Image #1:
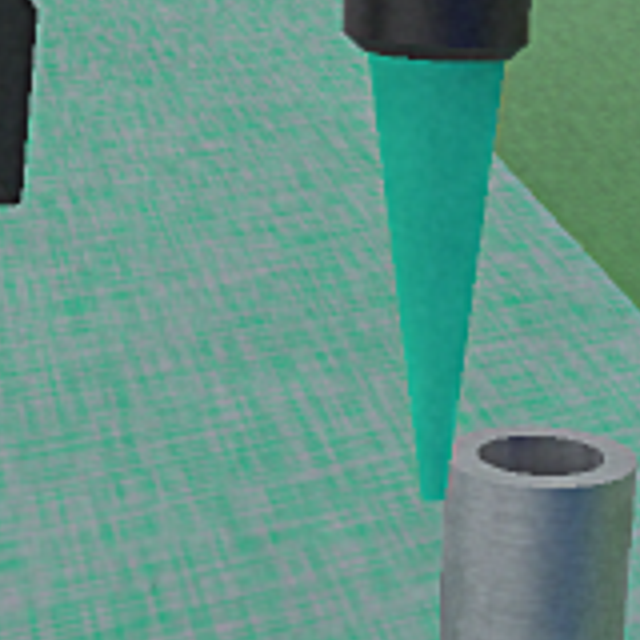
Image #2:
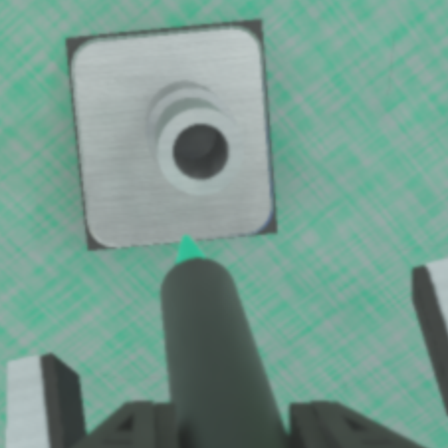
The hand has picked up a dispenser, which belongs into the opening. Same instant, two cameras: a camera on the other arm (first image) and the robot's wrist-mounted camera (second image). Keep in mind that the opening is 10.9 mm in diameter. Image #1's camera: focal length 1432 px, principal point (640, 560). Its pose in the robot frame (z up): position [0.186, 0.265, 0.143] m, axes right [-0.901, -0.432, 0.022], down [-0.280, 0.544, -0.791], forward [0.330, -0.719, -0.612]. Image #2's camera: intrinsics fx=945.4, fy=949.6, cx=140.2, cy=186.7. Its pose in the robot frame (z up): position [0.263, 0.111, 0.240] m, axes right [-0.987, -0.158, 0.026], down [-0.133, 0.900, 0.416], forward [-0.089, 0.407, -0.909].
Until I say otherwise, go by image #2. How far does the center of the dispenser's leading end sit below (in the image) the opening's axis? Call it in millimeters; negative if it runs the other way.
16.6
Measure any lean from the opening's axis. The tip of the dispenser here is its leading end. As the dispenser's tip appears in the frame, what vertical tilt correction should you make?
Tip tilted down
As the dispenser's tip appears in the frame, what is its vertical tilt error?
Tip tilted up
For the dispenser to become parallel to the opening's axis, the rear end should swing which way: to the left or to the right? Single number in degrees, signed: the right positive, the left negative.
-1
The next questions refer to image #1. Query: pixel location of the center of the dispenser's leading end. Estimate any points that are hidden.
(433, 497)
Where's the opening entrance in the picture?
(541, 454)
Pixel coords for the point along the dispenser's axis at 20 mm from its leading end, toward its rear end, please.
(435, 231)
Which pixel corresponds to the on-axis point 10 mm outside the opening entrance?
(546, 339)
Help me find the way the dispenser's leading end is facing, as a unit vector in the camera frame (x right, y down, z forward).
[-0.07, 0.90, 0.43]
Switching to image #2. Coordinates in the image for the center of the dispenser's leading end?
(186, 239)
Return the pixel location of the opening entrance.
(200, 151)
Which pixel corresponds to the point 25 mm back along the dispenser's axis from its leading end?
(194, 279)
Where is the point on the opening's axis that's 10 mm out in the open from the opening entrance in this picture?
(204, 158)
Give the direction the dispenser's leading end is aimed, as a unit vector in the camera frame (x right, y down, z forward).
[-0.01, -0.21, 0.98]
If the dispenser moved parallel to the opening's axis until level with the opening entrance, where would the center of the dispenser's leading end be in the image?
(185, 237)
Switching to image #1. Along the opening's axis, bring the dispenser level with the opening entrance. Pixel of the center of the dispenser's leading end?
(433, 511)
